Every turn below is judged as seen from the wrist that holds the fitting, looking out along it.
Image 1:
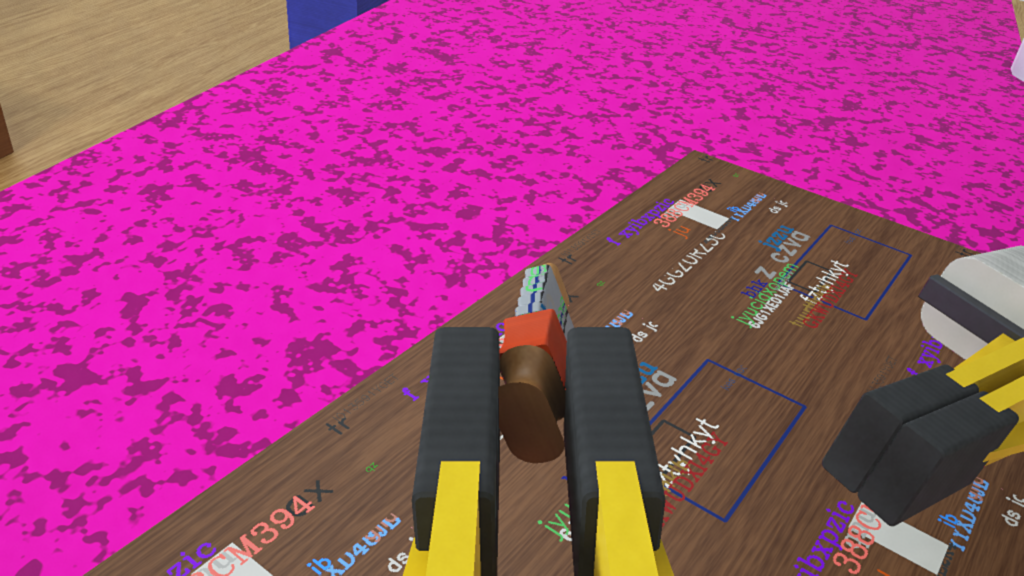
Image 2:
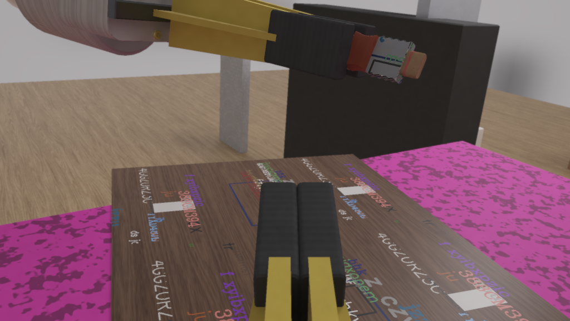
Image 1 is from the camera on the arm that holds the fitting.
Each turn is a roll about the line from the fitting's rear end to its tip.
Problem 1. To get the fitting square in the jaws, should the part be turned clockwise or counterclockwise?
Clockwise
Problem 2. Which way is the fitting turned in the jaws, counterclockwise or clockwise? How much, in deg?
Counterclockwise, 20°
